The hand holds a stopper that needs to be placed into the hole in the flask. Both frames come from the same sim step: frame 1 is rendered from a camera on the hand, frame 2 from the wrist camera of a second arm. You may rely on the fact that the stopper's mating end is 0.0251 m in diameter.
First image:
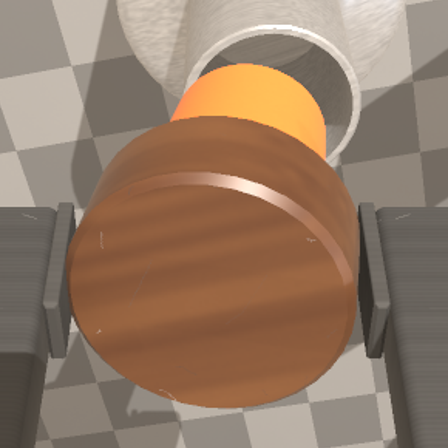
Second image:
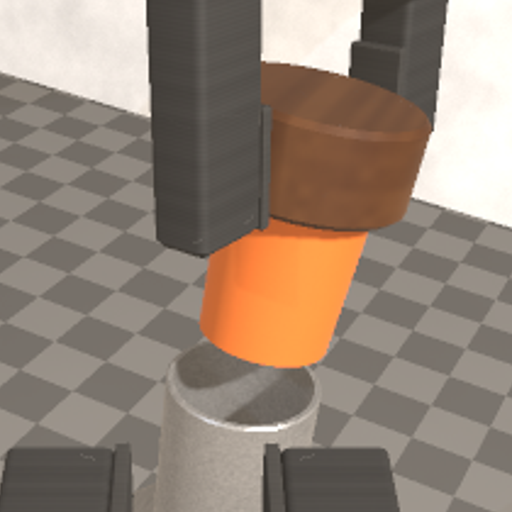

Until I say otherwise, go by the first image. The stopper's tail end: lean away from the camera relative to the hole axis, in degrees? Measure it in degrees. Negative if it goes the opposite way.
-1.1

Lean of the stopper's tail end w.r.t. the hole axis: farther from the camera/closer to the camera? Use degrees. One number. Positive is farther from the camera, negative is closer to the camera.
-1.1

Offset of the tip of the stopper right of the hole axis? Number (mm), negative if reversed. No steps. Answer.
-3.7

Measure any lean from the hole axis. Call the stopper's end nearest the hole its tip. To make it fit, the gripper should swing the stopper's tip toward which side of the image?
Left

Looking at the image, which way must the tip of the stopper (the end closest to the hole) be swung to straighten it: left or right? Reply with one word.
left

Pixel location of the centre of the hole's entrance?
(271, 109)

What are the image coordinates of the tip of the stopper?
(249, 134)

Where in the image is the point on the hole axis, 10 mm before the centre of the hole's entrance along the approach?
(274, 140)

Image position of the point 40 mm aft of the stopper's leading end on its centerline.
(209, 294)

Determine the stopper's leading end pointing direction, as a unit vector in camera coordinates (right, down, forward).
[0.14, -0.55, 0.82]

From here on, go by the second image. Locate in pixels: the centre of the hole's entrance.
(244, 380)

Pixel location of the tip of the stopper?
(263, 333)

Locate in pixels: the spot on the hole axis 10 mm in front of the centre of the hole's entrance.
(251, 334)

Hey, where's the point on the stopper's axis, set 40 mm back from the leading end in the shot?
(320, 106)

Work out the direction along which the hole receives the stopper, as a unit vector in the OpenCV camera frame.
[-0.09, 0.75, 0.65]

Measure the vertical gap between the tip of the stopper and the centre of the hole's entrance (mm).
8.4 mm

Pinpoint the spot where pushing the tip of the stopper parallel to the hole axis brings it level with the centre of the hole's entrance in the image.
(257, 372)

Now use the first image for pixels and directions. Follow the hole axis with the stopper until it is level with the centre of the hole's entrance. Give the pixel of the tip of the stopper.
(247, 108)
